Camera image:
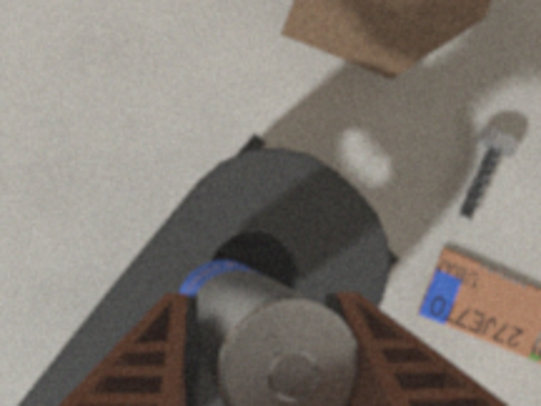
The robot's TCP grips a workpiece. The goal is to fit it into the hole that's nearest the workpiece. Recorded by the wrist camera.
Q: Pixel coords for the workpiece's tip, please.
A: [221, 304]
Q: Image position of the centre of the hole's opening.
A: [253, 276]
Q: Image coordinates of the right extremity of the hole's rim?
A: [298, 277]
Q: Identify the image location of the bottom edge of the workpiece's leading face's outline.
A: [221, 347]
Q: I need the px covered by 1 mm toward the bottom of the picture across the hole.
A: 5.6
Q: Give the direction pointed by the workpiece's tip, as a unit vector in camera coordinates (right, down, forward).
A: [-0.11, -0.18, 0.98]
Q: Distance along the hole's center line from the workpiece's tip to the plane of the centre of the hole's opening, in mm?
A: Hard to tell when looking along the axis: probably 0 to 13 mm. A side view would settle it.
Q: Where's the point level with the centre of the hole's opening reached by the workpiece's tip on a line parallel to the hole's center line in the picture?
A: [220, 296]
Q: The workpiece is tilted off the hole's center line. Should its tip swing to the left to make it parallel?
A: no
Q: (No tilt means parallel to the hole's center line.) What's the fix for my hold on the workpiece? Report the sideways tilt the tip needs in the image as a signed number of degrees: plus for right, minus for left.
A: 7°
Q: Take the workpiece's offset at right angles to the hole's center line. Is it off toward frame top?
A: No
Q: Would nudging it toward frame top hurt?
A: No
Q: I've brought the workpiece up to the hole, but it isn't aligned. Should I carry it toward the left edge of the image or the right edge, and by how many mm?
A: The right edge, 6 mm
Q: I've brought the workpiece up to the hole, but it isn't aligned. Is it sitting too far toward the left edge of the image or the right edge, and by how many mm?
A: The left edge, 6 mm
